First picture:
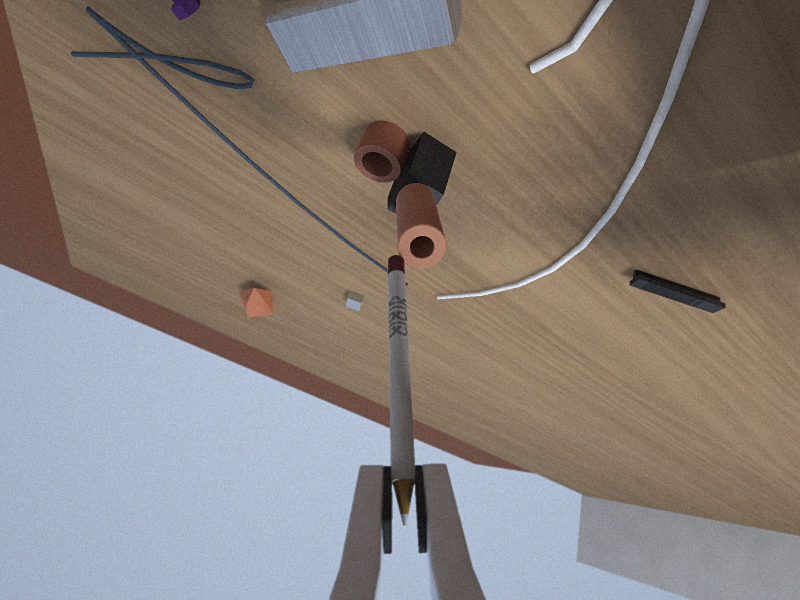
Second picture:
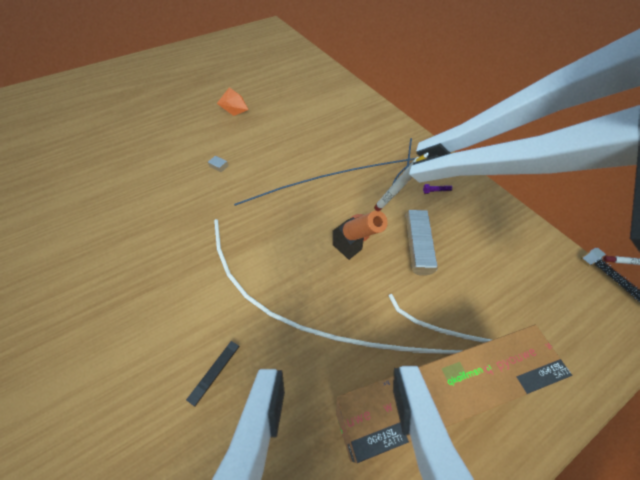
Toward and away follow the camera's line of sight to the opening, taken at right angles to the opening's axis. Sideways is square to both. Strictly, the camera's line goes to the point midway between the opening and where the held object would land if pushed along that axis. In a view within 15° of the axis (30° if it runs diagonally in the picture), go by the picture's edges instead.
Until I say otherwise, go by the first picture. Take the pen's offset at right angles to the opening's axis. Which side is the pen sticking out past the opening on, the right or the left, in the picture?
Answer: left

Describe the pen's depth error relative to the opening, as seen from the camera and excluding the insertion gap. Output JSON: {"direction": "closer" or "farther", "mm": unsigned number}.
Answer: {"direction": "farther", "mm": 4.4}

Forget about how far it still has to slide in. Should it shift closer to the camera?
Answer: Yes

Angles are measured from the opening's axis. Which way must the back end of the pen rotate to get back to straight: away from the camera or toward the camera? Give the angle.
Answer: Toward the camera, 14.2°

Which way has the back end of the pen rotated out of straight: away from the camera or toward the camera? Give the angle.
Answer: Away from the camera, 14.2°

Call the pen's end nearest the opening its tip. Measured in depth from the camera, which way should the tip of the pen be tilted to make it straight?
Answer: Away from the camera
